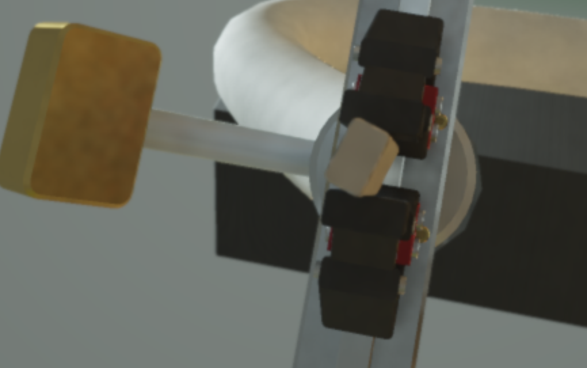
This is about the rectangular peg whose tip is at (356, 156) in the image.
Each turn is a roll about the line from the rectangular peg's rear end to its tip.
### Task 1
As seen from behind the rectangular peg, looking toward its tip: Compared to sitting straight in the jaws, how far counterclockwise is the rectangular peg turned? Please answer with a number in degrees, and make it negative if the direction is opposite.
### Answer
18
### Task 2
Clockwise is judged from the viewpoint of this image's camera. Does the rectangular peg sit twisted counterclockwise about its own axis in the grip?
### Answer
No
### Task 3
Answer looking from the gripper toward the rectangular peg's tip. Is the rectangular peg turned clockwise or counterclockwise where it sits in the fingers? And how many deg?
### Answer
Counterclockwise, 18°
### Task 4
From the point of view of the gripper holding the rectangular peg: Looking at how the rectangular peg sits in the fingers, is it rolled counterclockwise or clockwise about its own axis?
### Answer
Counterclockwise
